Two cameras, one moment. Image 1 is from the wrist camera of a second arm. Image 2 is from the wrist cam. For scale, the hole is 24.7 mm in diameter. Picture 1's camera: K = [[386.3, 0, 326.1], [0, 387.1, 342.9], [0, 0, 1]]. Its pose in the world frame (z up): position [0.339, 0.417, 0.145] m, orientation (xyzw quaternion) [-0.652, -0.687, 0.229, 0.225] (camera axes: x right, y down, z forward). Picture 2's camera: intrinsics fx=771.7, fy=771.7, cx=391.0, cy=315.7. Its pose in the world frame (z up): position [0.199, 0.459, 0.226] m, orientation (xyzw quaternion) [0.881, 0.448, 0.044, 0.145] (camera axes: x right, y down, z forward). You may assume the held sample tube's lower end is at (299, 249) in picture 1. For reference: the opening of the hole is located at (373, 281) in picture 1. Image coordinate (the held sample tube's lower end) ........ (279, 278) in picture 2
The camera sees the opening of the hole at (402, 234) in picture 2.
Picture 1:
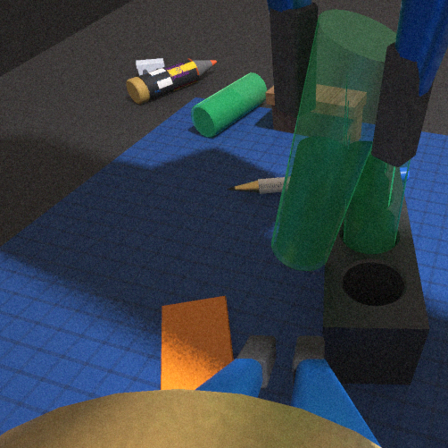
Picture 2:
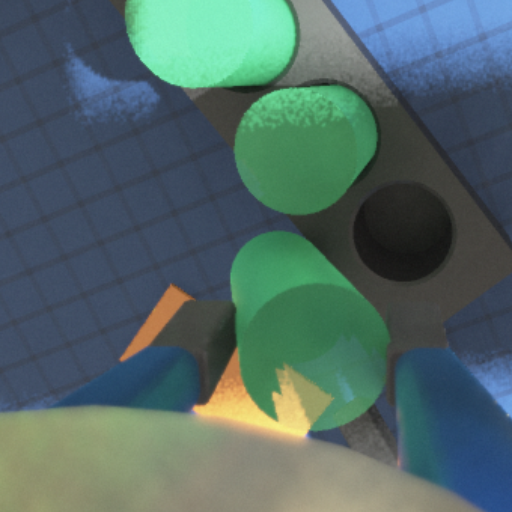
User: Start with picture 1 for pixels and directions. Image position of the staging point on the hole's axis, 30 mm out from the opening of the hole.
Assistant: (383, 215)
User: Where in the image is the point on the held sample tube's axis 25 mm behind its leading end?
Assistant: (315, 199)
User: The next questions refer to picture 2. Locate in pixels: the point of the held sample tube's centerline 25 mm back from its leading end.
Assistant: (288, 297)
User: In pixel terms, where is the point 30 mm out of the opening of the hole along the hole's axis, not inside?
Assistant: (396, 262)
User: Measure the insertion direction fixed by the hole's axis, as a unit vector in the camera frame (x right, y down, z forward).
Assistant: [0.05, -0.30, 0.95]
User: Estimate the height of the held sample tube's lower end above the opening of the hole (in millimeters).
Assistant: 6.1
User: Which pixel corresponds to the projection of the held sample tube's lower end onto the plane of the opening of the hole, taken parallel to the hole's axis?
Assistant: (283, 272)
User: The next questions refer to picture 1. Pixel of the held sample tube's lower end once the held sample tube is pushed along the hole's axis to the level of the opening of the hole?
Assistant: (300, 261)
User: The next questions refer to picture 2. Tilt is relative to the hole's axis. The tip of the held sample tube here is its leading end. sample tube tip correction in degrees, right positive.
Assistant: 16
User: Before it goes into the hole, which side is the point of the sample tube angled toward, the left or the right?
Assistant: It's angled toward the left.
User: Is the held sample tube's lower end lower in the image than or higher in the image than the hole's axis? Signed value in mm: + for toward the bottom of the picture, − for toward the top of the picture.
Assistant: +10.0
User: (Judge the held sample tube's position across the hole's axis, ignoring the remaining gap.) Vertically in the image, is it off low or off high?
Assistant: Low
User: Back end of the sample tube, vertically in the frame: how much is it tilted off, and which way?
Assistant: 5°, up
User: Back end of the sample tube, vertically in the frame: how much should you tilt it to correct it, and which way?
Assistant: 5°, down
